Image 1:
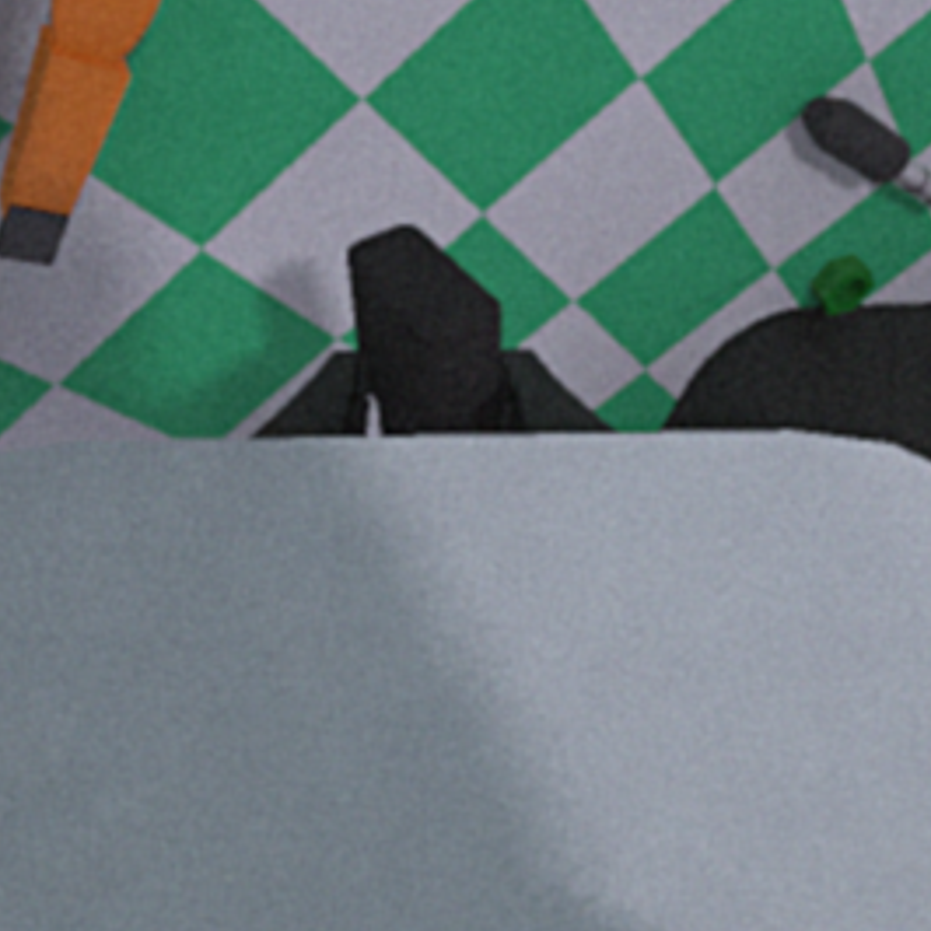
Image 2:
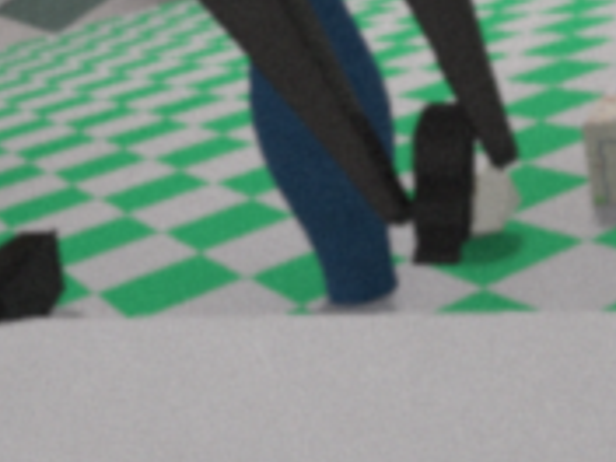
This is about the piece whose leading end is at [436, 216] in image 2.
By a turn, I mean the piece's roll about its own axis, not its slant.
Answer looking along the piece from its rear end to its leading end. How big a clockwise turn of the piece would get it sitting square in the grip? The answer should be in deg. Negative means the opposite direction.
31.2
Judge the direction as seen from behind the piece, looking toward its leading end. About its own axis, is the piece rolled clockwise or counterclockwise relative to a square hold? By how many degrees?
31.2° counterclockwise
